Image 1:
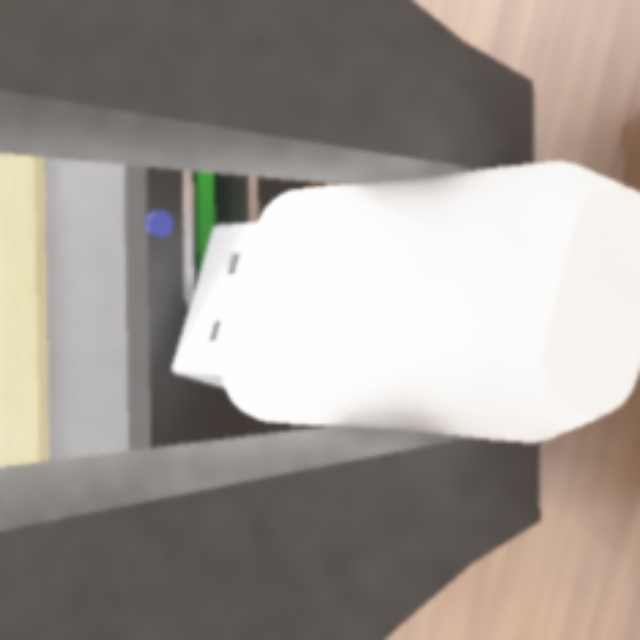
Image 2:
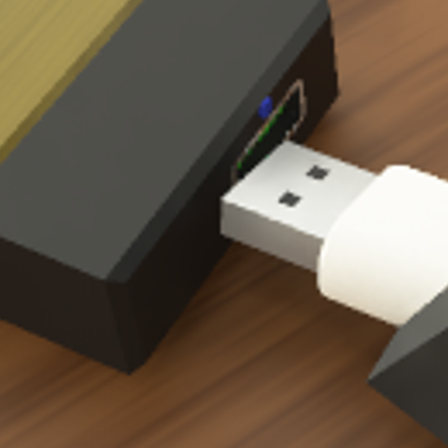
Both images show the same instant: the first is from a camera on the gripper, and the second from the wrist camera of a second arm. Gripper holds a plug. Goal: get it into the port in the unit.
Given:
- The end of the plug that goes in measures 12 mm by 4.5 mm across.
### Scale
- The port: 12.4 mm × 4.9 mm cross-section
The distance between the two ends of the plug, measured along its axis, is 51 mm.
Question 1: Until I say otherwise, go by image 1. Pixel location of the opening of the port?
(221, 224)
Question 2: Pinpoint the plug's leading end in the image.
(218, 306)
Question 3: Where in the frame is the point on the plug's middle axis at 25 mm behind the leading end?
(378, 303)
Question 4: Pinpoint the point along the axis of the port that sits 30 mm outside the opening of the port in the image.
(416, 207)
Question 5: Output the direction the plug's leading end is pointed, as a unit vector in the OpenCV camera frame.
[-0.65, 0.01, 0.76]
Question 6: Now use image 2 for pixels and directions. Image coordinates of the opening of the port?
(269, 141)
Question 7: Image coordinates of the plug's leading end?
(252, 185)
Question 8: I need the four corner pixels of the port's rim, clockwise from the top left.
(298, 84), (301, 115), (239, 199), (234, 168)
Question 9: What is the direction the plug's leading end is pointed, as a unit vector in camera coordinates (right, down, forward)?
[-0.91, -0.30, 0.29]
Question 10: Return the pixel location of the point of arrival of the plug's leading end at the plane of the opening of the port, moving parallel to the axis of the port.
(233, 178)
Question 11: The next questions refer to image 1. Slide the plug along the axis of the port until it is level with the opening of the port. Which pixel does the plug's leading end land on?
(206, 306)
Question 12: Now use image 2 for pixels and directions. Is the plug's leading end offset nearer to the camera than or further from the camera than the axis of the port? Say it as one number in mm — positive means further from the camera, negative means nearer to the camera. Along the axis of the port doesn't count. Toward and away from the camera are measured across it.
-4.8
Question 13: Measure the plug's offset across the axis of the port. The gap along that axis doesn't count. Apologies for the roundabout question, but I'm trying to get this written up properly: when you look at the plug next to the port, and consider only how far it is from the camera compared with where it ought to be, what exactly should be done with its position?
Move it farther from the camera
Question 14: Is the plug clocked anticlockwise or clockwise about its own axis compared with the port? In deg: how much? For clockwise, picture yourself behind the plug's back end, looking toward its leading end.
17.9° clockwise
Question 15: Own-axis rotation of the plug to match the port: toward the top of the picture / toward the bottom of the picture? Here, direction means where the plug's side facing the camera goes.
down
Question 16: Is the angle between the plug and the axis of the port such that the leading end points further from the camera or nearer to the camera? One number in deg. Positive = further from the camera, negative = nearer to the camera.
0.0
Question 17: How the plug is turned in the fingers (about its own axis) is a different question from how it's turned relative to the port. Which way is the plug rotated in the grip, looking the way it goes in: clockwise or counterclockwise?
clockwise
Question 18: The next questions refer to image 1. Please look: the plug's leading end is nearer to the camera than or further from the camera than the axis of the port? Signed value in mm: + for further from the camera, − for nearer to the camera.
-1.7
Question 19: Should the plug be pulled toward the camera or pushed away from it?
pushed
